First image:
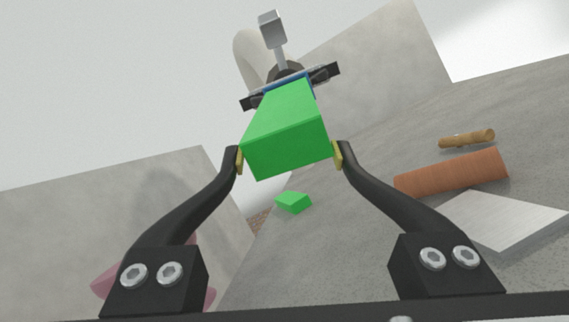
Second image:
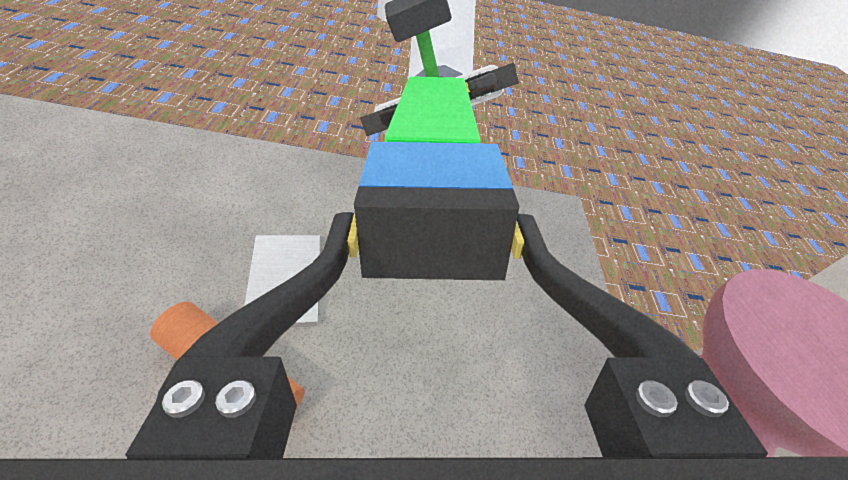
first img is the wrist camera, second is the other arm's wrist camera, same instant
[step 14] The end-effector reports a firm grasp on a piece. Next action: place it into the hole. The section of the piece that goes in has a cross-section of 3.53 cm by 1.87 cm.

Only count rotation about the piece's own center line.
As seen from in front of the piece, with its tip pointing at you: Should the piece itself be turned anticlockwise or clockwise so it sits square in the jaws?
Anticlockwise
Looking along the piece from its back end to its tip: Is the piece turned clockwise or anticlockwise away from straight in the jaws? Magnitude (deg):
19.6 degrees anticlockwise
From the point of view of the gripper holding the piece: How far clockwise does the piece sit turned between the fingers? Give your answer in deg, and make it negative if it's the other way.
-19.6
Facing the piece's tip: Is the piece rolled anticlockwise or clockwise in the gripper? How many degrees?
19.6 degrees clockwise
